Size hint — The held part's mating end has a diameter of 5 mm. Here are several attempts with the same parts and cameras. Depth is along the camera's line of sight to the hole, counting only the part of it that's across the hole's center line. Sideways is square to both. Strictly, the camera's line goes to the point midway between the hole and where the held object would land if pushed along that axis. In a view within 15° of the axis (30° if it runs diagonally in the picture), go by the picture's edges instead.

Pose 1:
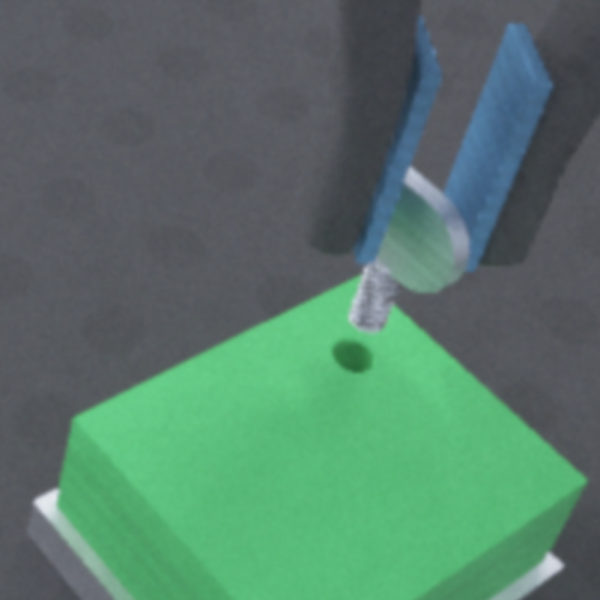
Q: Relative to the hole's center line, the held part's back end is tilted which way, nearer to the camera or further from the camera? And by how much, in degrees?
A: 0.0 deg
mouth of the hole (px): (353, 355)
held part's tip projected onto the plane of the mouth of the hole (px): (353, 355)

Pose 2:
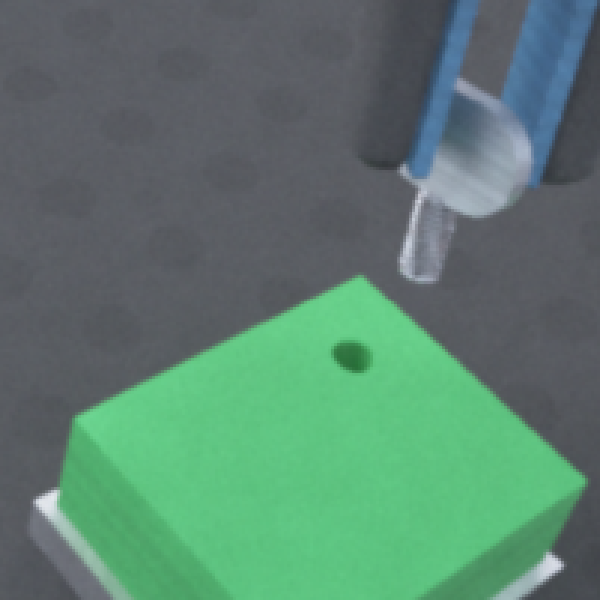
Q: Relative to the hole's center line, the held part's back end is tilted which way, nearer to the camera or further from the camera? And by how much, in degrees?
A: 10.0 deg further
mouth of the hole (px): (353, 355)
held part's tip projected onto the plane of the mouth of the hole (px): (364, 410)

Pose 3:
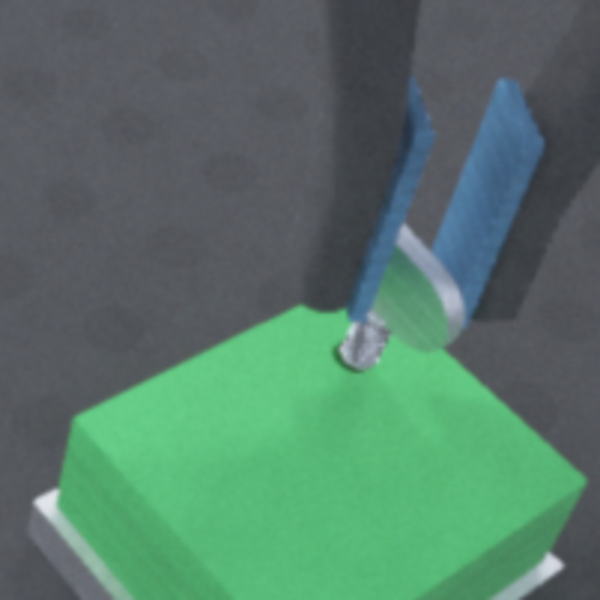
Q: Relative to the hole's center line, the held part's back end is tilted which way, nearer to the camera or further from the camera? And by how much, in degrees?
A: 11.1 deg nearer
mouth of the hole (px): (353, 355)
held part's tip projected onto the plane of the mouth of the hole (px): (352, 372)

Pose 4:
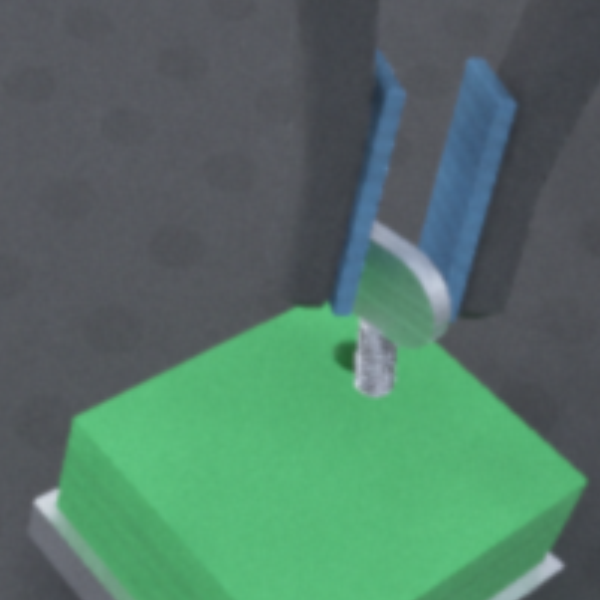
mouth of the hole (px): (353, 355)
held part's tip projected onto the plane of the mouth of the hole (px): (365, 408)
